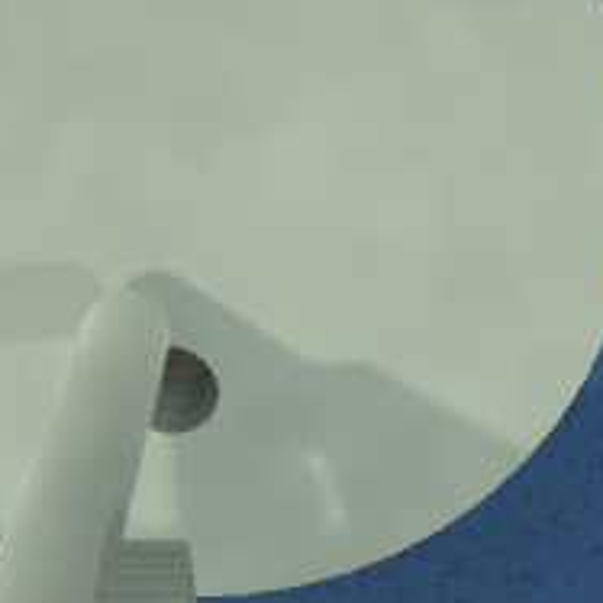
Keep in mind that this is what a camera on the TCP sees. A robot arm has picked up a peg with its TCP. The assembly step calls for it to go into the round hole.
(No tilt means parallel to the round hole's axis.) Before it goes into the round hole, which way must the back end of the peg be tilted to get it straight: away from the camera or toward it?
The back end must be tilted 10.0° away from the camera.
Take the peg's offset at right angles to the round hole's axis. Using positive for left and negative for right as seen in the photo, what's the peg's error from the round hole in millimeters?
+6 mm
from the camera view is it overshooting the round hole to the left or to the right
to the left
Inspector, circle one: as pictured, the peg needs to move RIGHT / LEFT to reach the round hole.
Right
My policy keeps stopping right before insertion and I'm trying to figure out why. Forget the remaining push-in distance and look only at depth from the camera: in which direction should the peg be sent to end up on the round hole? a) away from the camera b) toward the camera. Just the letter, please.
a
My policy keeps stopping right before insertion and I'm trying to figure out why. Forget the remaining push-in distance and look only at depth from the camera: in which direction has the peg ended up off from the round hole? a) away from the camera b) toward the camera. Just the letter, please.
b
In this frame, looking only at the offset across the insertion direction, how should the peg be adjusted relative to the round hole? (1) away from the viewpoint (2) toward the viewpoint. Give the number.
1
